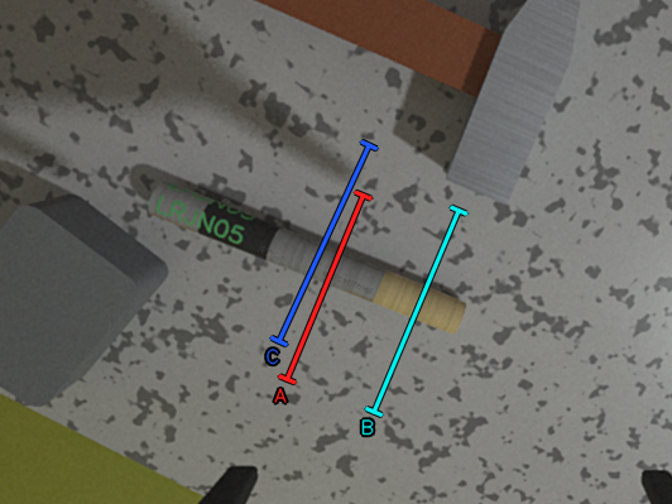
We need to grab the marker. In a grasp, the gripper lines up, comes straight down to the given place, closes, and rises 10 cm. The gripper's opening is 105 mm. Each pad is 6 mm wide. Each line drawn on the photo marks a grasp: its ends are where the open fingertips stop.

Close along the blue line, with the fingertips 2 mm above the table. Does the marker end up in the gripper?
Yes
